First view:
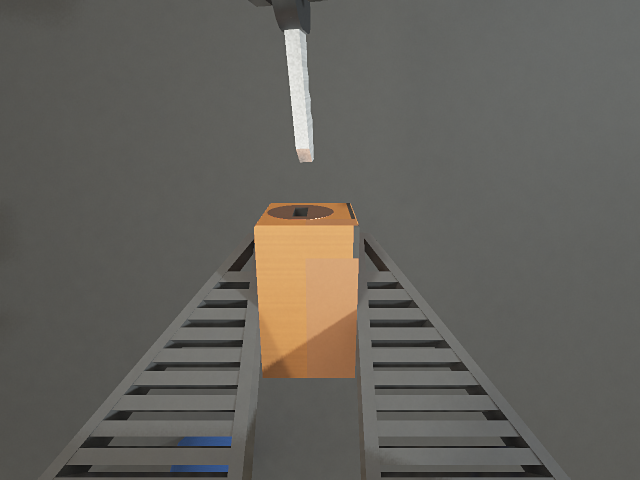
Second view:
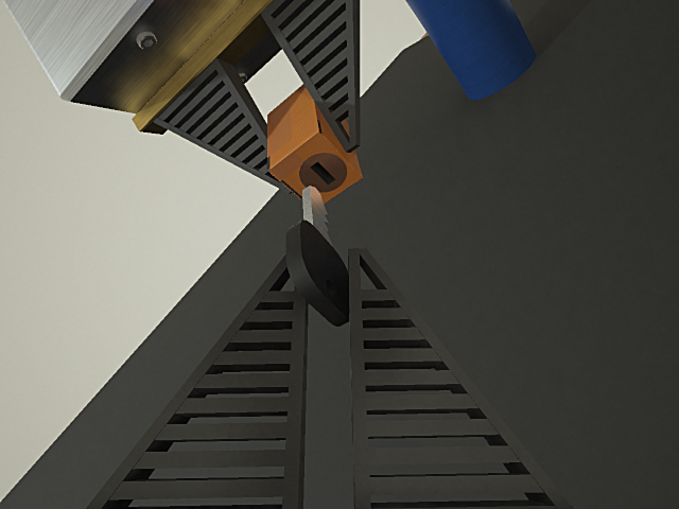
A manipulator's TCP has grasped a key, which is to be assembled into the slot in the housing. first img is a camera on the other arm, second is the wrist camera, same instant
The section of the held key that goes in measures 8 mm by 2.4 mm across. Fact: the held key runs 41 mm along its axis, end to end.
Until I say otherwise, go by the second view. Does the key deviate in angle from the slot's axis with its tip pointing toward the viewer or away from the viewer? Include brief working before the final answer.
Tip at (314, 192)
30 mm back along its center line: (322, 268)
If it were straight, that would be at (325, 281)
The difference has a component of 12.5 px toward the viewer
At about 2.98 px/mm, that's 12.5 / 2.98 = 4.2 mm
Its rear end leans asin(4.2 / 30) = 8° that way, so its tip points away from the viewer
Final answer: away

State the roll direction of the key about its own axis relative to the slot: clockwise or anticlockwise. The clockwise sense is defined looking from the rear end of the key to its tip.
clockwise

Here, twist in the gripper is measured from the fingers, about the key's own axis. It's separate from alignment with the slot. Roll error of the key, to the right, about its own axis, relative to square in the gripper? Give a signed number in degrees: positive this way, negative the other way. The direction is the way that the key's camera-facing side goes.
-31

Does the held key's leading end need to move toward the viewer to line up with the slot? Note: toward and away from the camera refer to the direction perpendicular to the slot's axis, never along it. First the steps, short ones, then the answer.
The second view: tip at (314, 192), slot at (323, 173)
The first view: tip at (306, 160), slot at (300, 211)
Let g be the gap along the axis, d the offset away from the second view's camera, and s the offset to the right in the second view
s ≈ -3.3 mm
In the second view it looks 4.6 mm out along the axis: 0.59 g + 0.81 d + 0.02 s = 4.6
In the first view it looks 9.8 mm out along the axis: 0.98 g + 0.18 d + 0.13 s = 9.8
Solving: g = 10.8 mm, d = -2.1 mm
Final answer: no
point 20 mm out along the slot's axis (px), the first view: (298, 110)
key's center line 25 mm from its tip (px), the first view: (293, 7)
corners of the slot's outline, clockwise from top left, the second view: (309, 167), (317, 161), (336, 179), (328, 185)
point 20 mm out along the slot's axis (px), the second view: (330, 220)
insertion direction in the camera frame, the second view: [-0.13, -0.74, 0.67]
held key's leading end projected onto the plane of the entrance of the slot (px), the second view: (311, 169)
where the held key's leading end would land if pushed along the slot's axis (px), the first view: (307, 215)

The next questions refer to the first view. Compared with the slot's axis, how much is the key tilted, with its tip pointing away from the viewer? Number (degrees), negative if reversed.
7

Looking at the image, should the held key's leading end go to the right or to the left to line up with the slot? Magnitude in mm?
left, 1.4 mm

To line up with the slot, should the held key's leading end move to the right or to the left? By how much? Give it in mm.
left, 1.4 mm

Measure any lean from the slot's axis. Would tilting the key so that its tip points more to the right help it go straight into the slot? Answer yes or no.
no

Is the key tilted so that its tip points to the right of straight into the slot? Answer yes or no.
yes
